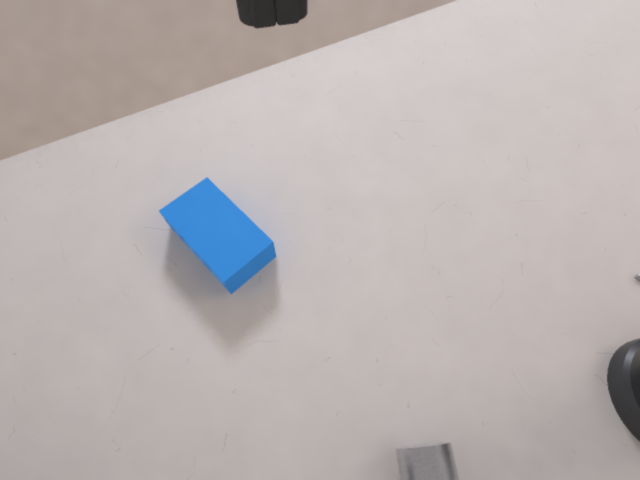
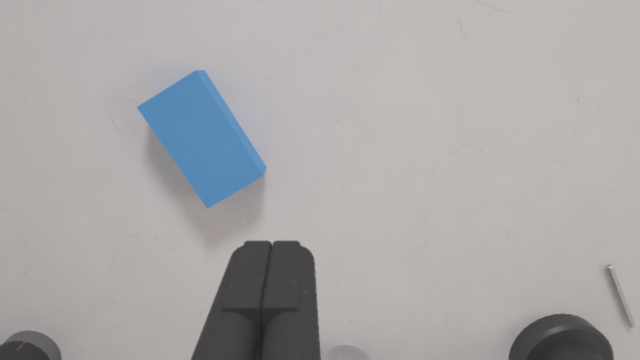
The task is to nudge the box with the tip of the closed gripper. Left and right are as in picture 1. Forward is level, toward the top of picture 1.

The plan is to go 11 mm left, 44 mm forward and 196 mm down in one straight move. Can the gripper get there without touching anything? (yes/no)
yes
